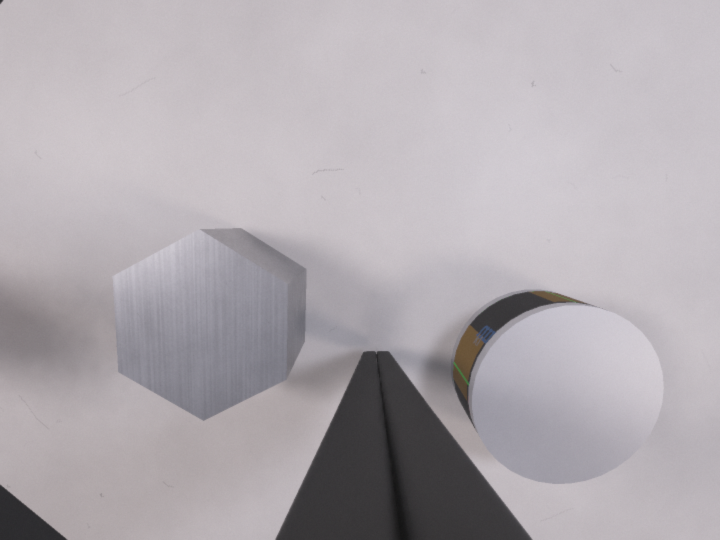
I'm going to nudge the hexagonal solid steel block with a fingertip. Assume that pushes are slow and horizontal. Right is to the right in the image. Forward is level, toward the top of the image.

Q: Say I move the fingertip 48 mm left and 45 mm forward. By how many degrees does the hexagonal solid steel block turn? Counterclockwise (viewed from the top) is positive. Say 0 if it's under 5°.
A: 27
